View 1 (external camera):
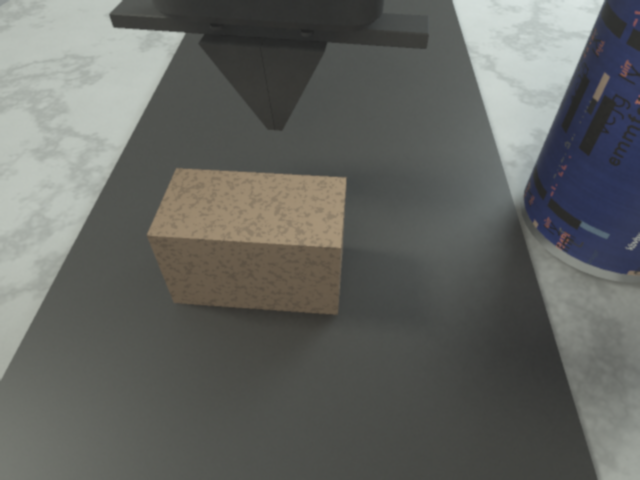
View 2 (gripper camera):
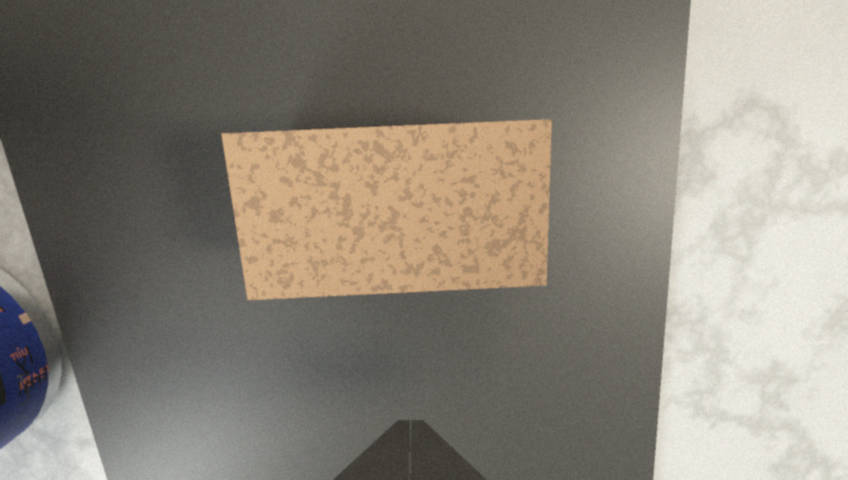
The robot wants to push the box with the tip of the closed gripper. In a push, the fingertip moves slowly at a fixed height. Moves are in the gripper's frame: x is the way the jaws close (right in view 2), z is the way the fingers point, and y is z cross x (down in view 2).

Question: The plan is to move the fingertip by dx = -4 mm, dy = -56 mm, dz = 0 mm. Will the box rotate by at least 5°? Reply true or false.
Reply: false
